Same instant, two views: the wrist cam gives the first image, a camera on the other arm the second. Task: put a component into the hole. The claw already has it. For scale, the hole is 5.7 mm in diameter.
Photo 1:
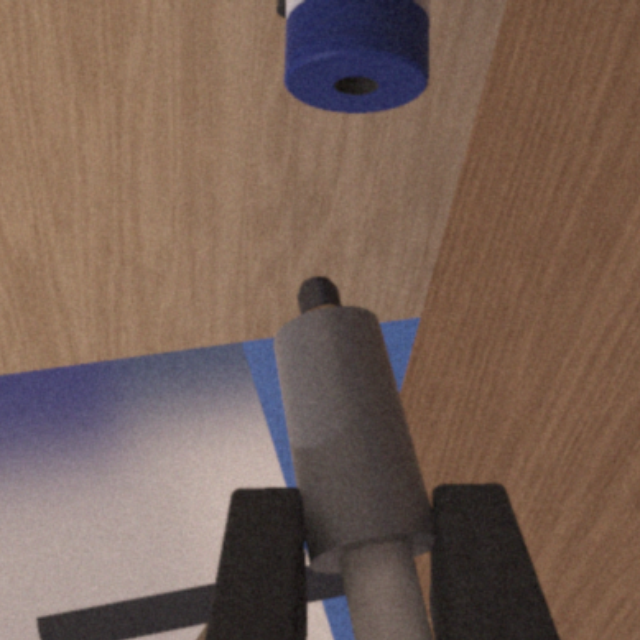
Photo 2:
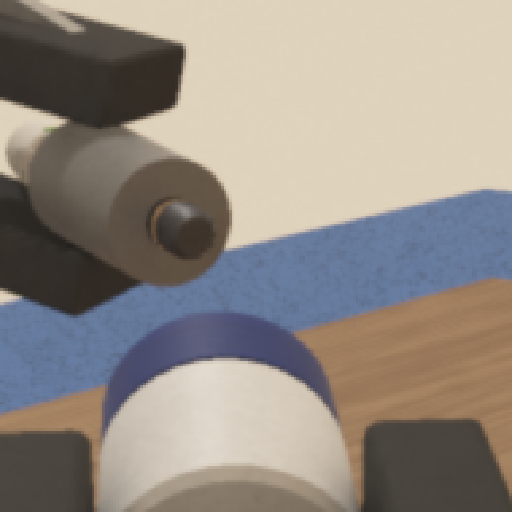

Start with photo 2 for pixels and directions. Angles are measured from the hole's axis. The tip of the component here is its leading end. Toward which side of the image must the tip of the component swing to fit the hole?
Left

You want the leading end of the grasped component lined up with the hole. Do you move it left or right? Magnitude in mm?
right, 0.6 mm

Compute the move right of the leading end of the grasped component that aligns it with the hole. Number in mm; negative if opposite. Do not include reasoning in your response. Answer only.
0.6

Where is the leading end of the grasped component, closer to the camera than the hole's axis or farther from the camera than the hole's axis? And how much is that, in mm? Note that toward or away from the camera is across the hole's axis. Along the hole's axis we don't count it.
closer, 4.7 mm

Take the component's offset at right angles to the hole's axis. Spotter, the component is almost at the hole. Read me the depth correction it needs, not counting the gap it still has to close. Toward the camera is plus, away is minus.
-4.7 mm

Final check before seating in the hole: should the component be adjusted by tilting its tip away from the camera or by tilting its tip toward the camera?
It should be adjusted by tilting its tip 8.5° away from the camera.

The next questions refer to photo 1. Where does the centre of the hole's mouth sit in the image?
(356, 85)

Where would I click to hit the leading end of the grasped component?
(315, 284)

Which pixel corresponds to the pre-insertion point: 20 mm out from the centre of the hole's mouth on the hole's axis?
(352, 240)

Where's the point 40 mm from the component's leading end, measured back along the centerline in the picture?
(387, 609)

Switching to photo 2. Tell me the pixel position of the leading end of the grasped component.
(196, 236)

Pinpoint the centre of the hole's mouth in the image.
(217, 414)

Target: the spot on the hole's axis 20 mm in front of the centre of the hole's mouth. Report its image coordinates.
(208, 308)

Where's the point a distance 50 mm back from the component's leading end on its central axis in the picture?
(50, 158)

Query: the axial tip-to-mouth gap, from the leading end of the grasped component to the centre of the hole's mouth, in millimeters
26.0 mm

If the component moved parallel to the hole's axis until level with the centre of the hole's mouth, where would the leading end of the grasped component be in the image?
(206, 362)

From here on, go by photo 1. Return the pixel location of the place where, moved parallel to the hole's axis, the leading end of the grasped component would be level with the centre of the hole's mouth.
(321, 79)

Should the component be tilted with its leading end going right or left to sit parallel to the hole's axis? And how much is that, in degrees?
right, 12.5°

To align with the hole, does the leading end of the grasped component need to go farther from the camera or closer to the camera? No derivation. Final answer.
farther

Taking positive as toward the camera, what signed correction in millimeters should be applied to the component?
-1.7 mm
